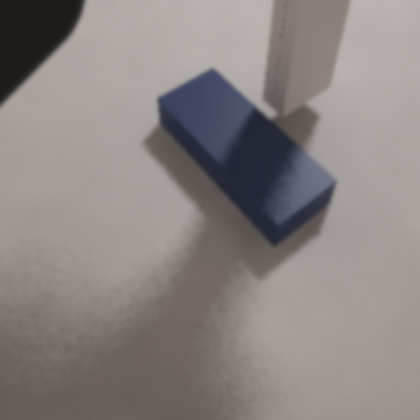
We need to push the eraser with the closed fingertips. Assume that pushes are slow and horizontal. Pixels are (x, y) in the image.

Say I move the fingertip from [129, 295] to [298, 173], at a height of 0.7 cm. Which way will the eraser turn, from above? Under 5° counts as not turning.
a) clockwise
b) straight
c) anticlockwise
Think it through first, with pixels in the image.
In the image, it goes mostly right.
The center of mass is at [240, 148].
The push's line passes below the center of mass.
Pushing right, below the center of mass, turns it counterclockwise.
Answer: c
